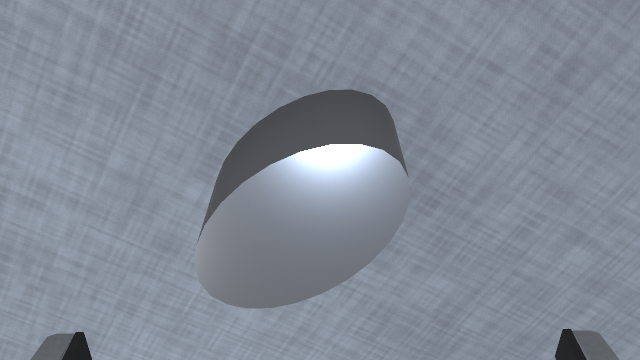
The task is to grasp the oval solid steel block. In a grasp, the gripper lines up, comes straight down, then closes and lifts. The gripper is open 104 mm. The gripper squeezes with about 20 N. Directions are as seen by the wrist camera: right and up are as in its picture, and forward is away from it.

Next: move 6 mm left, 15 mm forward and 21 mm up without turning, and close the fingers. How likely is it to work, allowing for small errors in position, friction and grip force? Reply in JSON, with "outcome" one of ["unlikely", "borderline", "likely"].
{"outcome": "unlikely"}

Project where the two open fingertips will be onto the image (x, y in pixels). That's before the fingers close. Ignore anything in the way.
(91, 243) and (509, 240)

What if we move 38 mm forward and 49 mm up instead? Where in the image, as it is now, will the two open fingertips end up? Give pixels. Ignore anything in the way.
(142, 137) and (502, 134)

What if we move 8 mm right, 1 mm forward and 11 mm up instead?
(128, 295) and (593, 292)

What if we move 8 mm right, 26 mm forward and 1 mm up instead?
(159, 313) and (548, 310)
